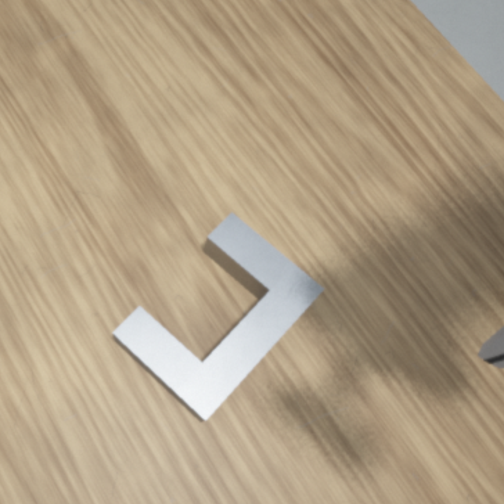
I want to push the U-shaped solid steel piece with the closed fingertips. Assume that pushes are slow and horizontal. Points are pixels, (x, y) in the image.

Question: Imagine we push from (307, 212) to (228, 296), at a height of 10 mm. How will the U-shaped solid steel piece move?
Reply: It slides, and turns counterclockwise by about 10° (seen from above).
